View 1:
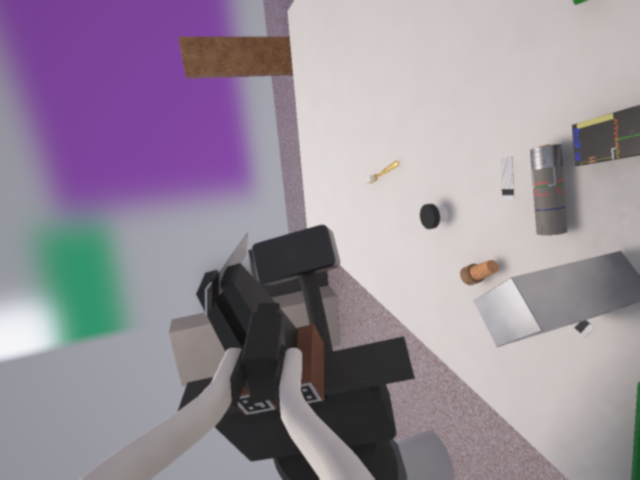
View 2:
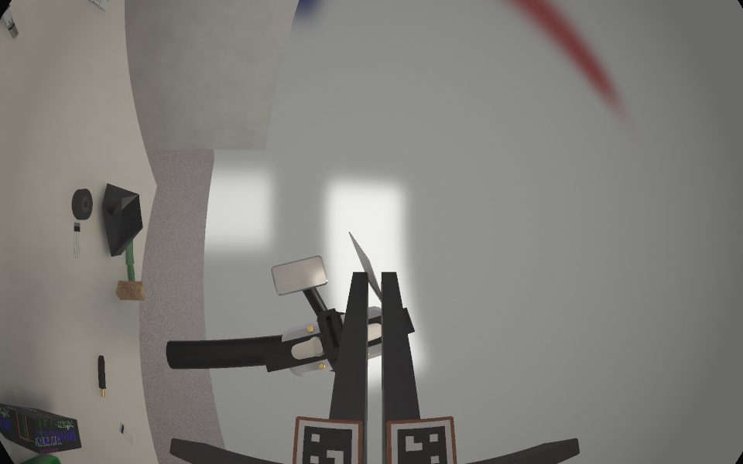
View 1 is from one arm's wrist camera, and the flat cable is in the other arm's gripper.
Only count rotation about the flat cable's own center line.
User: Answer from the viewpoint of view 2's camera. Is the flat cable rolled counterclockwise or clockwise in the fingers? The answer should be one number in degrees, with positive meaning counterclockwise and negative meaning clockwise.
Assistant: 30
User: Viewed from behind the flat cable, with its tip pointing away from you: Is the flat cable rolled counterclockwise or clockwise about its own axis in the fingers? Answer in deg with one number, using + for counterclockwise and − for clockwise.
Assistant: 30
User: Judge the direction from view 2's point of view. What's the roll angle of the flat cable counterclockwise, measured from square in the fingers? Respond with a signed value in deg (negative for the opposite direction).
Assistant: 30
